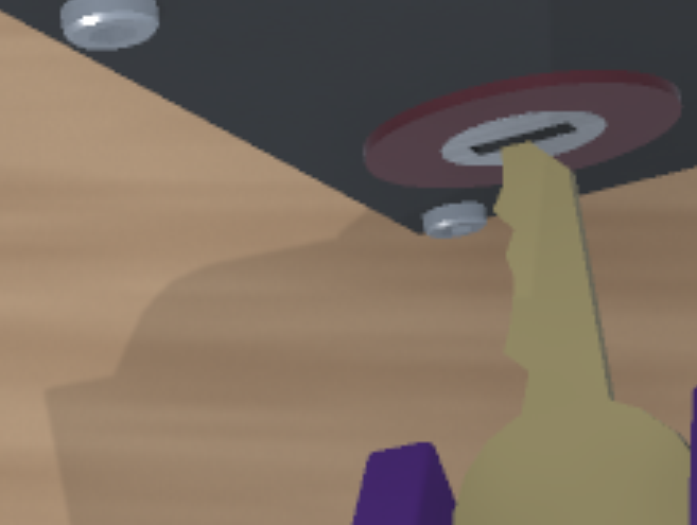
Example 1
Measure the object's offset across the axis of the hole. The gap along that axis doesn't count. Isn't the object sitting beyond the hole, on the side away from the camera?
No

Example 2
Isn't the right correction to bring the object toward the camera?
No
